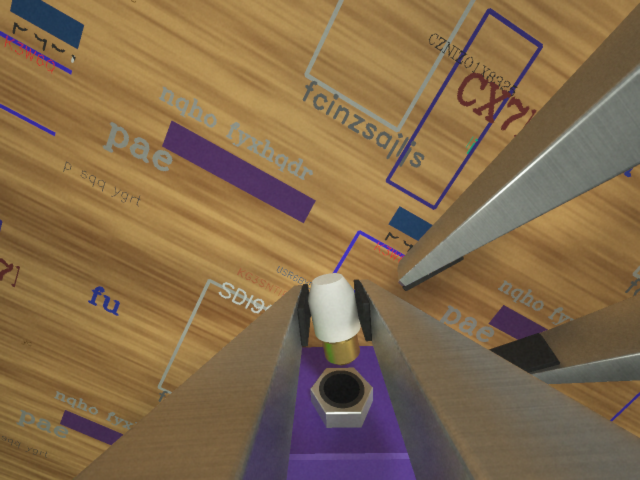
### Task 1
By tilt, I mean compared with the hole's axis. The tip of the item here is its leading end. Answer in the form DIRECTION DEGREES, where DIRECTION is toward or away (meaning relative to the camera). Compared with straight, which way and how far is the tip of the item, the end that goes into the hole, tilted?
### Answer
toward 2.7
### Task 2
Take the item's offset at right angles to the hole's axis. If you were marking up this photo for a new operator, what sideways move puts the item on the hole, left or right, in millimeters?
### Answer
Left, 1 mm
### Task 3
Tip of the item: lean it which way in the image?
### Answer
Left
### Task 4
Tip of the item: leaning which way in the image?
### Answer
Right
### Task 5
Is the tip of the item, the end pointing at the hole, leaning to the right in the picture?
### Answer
Yes
